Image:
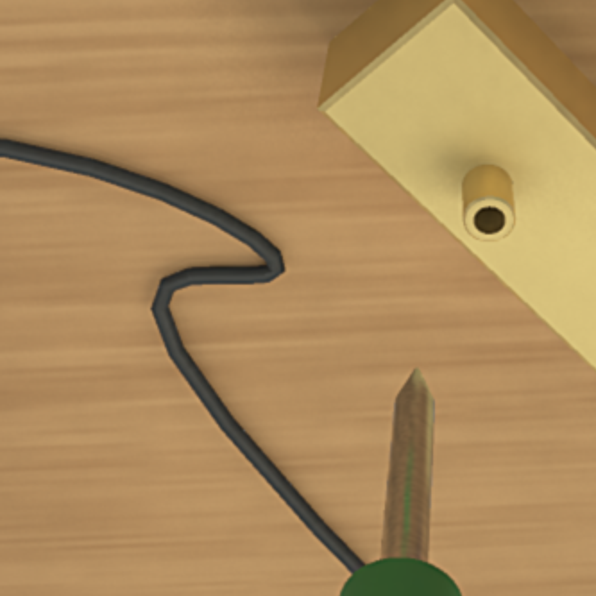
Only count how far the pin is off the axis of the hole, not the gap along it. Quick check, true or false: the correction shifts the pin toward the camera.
False
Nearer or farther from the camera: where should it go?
farther
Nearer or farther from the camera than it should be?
nearer
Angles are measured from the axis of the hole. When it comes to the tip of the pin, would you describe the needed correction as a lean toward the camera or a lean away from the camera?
Toward
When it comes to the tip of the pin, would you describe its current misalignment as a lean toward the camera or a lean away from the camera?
Away
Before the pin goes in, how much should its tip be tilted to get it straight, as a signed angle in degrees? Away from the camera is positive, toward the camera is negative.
-4°
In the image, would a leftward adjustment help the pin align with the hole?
No
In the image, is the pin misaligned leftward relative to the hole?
Yes
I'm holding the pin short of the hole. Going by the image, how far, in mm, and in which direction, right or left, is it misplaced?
10.5 mm, left
